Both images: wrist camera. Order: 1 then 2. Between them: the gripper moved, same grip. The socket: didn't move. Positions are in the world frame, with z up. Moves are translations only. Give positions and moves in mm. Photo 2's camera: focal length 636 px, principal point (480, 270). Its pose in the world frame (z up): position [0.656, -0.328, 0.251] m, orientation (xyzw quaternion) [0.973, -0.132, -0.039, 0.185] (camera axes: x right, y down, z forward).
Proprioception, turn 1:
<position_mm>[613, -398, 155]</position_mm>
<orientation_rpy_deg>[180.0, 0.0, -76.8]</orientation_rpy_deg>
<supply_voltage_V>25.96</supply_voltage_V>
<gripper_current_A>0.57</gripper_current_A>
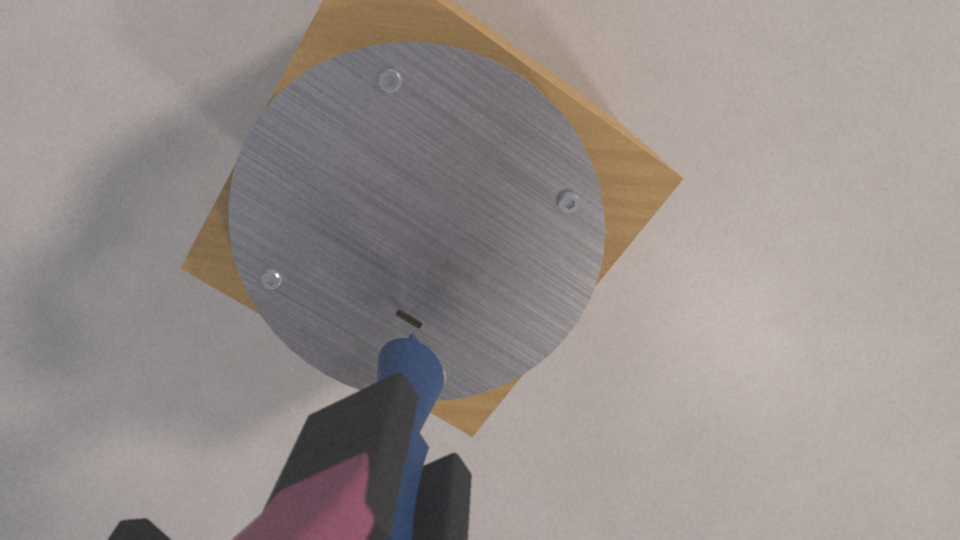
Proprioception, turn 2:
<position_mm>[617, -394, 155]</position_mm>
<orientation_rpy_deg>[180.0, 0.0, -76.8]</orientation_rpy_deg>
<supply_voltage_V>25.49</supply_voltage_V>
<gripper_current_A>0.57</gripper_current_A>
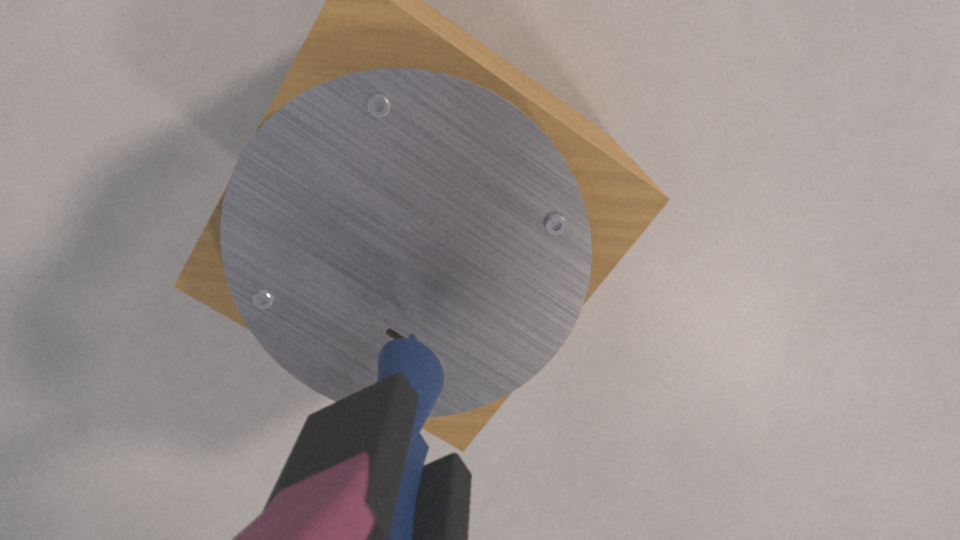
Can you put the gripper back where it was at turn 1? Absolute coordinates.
[613, -398, 155]
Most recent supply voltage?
25.49 V
